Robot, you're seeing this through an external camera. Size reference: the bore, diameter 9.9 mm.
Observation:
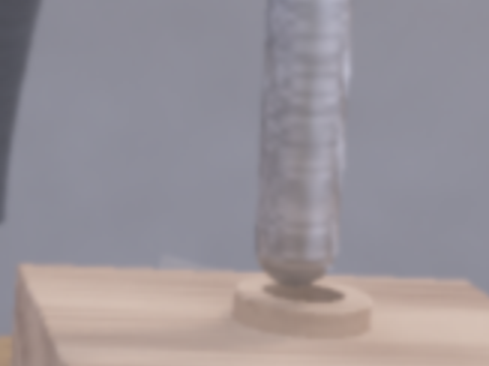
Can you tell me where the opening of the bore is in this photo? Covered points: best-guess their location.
(303, 292)

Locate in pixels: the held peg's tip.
(293, 285)

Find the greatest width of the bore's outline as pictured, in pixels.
85

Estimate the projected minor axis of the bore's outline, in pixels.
19

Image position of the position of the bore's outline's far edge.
(304, 283)

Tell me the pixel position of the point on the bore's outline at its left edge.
(261, 288)

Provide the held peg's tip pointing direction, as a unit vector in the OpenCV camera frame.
[-0.02, 0.95, 0.32]

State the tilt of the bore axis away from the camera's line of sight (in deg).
77

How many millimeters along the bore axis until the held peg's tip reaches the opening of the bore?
2.2 mm

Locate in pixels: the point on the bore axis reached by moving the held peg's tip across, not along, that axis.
(305, 273)

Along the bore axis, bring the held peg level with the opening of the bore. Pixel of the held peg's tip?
(291, 304)

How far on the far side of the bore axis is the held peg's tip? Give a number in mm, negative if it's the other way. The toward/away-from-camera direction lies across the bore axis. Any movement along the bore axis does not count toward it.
-6.6

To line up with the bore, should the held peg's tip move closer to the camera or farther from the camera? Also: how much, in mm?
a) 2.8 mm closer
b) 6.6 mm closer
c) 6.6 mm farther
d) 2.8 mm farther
c

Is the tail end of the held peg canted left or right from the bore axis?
Left

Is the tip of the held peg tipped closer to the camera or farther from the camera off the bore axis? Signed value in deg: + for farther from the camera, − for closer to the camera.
2
